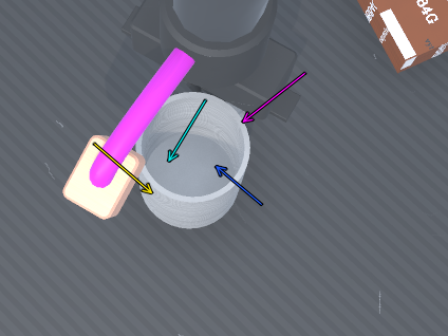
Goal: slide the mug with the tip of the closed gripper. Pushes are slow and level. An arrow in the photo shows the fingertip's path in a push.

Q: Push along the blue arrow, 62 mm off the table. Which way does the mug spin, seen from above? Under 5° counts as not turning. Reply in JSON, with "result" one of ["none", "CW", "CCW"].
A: {"result": "none"}
